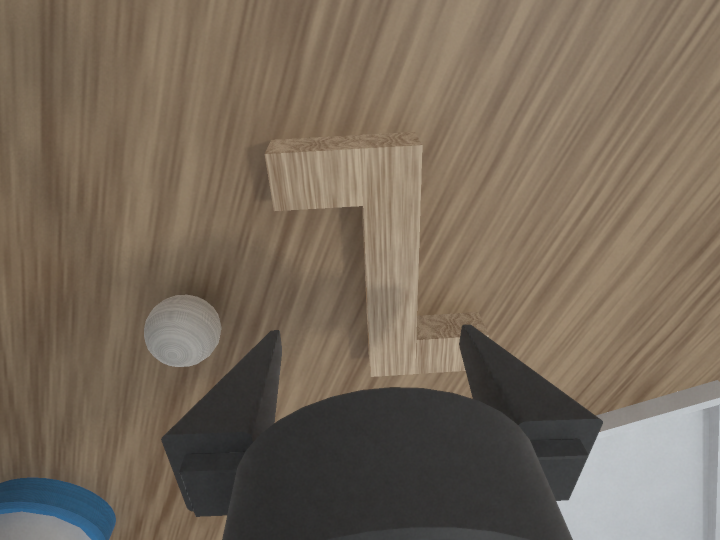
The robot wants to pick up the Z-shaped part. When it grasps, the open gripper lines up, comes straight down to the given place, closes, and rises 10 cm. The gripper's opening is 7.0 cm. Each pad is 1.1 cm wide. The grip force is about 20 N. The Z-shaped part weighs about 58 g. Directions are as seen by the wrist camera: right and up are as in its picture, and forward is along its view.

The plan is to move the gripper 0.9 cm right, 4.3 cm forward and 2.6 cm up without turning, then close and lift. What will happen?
It's held firmly, and lifts cleanly.
